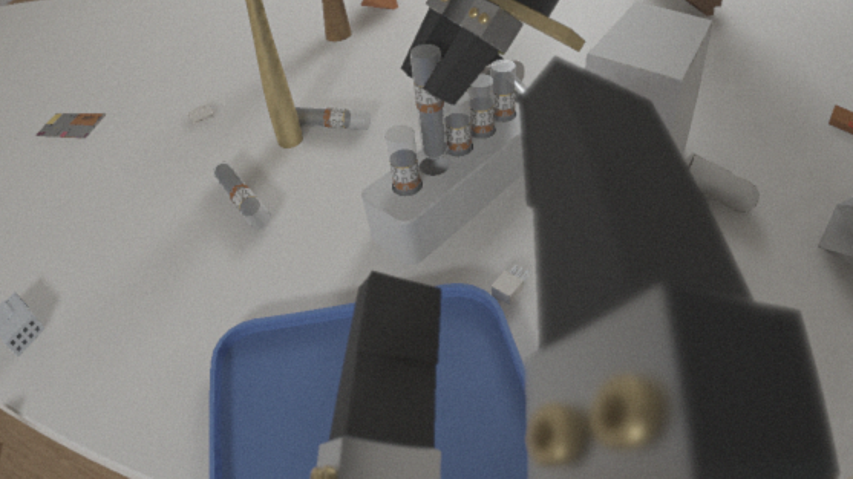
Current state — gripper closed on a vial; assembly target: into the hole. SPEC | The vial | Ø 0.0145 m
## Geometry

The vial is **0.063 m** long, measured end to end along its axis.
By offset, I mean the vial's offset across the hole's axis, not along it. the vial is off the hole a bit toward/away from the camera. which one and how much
away, 4 mm
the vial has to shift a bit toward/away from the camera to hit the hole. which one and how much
toward, 4 mm
